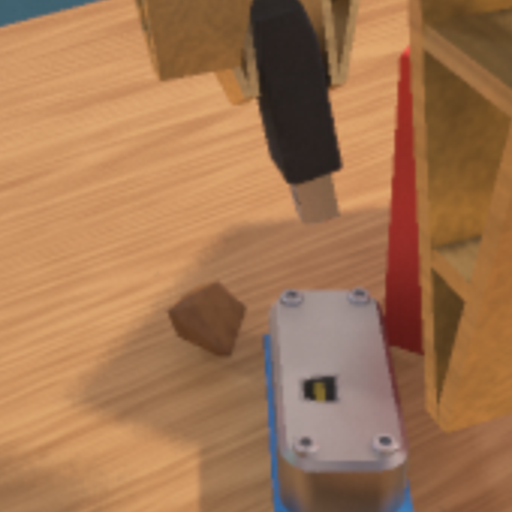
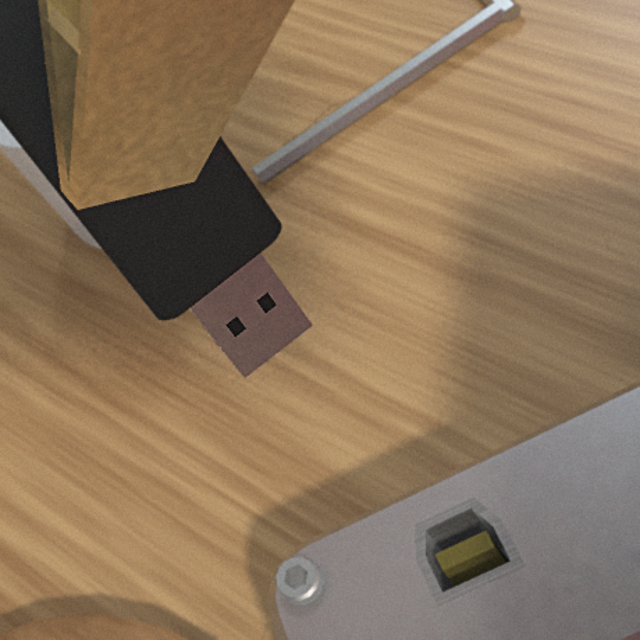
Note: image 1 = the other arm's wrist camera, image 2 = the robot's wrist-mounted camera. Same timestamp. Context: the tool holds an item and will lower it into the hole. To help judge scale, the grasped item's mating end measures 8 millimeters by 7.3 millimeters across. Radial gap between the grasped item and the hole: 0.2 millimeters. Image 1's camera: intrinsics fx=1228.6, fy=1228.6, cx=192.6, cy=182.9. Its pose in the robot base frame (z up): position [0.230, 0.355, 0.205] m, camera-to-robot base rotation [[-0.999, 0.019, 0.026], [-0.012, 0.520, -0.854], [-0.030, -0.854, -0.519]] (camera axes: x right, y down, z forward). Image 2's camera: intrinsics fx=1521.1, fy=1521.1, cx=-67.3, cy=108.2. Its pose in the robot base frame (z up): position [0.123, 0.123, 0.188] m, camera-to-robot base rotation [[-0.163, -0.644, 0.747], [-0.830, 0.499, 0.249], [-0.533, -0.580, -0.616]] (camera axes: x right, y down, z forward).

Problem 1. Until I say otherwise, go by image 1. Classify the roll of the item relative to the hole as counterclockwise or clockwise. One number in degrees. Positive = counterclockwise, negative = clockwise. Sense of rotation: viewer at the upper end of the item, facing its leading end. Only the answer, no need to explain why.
15

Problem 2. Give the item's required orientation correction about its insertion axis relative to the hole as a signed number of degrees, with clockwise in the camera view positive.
15°

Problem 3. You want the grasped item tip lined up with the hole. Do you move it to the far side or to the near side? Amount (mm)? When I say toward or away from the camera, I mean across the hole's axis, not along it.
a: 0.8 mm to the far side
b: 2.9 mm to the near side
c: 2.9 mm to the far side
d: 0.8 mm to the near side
c

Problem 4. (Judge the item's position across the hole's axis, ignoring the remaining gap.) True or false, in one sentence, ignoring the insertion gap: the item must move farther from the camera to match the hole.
True, it must move farther from the camera.

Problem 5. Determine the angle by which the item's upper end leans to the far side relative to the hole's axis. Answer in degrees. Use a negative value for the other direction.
-2

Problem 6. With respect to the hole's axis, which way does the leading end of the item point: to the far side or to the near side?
Far side

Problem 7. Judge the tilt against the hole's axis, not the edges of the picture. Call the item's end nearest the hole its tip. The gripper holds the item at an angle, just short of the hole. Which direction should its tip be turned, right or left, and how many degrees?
Left, 11 degrees
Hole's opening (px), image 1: [320, 389]
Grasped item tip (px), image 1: [316, 212]
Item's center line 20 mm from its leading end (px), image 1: [298, 129]
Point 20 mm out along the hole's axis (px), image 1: [322, 318]
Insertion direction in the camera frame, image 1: [0.03, 0.85, 0.52]
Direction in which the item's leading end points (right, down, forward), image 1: [0.23, 0.83, 0.51]
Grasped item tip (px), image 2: [262, 333]
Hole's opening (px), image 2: [462, 547]
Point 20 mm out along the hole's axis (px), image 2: [401, 471]
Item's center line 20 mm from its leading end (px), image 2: [157, 193]
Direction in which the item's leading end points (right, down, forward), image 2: [0.56, 0.69, 0.45]
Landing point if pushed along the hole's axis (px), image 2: [433, 542]
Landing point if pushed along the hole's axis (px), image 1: [312, 397]

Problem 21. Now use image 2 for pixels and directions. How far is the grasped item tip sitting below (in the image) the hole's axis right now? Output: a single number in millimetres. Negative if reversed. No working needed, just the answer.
-1.5

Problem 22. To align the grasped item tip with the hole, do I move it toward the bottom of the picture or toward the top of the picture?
Down
